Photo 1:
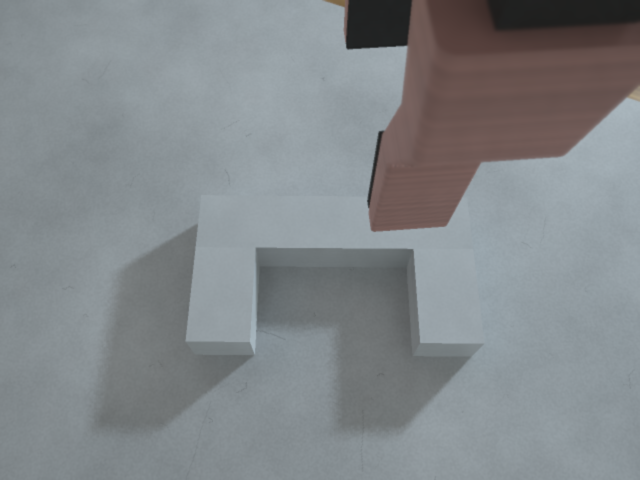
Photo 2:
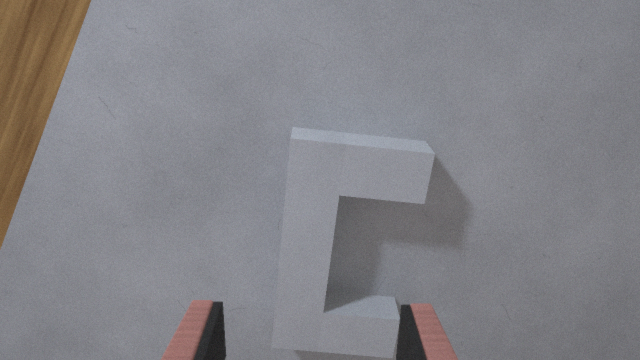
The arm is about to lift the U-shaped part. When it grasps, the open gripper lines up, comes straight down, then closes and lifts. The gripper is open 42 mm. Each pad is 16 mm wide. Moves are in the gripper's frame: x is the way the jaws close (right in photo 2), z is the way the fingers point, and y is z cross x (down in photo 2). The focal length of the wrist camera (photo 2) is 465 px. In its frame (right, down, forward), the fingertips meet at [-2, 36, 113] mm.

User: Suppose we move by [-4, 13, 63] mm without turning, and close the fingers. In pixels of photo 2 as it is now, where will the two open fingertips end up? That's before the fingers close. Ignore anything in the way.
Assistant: [247, 248] and [358, 250]

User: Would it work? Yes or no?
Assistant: Yes

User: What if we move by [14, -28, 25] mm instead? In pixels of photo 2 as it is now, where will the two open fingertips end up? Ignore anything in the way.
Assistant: [289, 184] and [443, 187]

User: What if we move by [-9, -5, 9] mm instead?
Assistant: [193, 288] and [357, 291]
